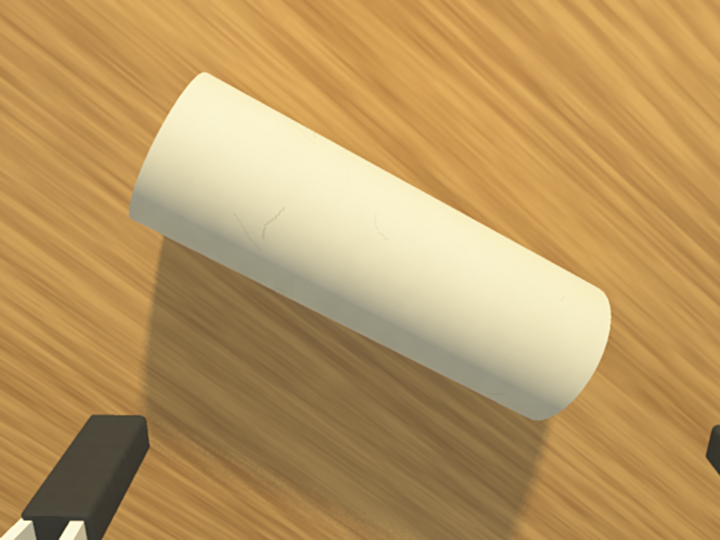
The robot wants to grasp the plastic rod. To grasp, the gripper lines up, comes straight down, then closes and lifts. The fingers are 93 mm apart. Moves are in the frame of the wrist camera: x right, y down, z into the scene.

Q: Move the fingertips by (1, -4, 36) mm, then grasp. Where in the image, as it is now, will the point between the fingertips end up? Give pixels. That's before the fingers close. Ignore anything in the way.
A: (415, 378)

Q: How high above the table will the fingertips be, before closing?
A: 16 mm

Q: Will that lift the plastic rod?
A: No
